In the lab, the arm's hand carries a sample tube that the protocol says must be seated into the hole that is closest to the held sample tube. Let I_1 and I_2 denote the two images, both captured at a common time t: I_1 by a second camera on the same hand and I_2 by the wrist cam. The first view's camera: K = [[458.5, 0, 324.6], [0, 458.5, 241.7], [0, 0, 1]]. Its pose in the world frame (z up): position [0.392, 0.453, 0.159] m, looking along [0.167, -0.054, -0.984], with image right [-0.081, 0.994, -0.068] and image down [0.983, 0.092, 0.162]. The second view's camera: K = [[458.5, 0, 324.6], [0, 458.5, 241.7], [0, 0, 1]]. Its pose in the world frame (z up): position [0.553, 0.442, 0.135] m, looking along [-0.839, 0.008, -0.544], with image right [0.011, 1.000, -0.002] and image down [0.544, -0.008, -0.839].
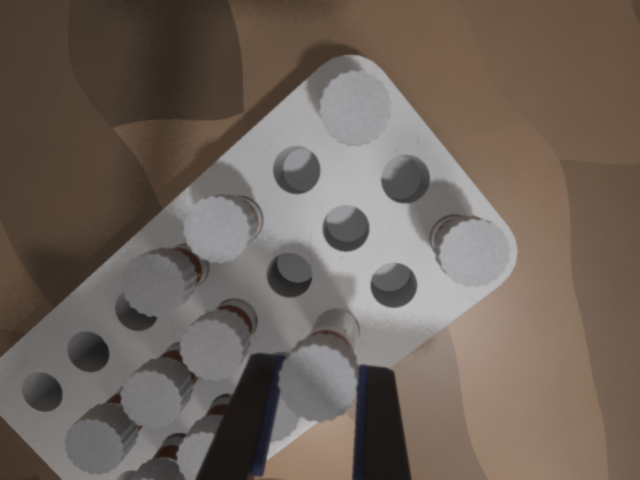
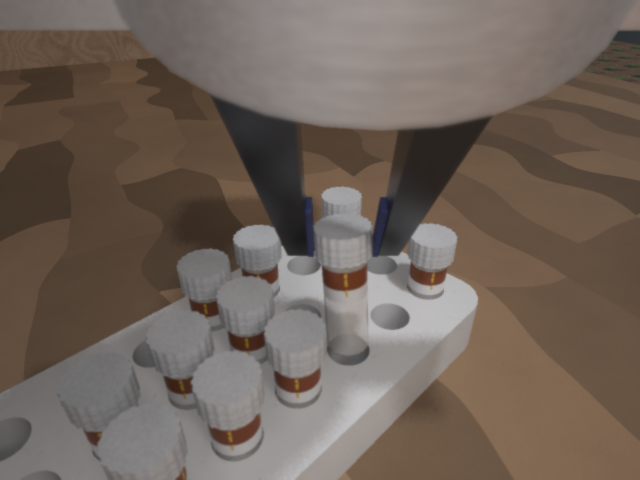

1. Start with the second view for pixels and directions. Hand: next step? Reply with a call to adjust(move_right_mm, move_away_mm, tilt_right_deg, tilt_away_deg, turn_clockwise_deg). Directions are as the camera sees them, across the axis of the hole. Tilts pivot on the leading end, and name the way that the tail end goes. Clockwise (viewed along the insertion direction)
adjust(0.1, -0.7, 4, -5, 0)
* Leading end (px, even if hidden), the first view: (336, 330)
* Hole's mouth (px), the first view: (336, 330)
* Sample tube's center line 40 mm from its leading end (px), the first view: (319, 377)
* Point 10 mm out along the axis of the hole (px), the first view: (335, 342)
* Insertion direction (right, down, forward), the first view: [0.07, -0.16, 0.98]
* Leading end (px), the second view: (348, 343)
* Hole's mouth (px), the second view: (348, 349)
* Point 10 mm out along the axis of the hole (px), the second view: (349, 327)
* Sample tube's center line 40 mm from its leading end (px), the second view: (343, 238)
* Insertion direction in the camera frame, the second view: [0.00, 0.84, 0.54]
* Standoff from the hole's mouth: 2.0 mm
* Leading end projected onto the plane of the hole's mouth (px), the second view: (348, 347)
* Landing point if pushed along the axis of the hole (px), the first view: (336, 328)
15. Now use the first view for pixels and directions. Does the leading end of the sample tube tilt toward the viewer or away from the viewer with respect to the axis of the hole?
Away
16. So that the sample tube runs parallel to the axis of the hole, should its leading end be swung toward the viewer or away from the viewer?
Toward
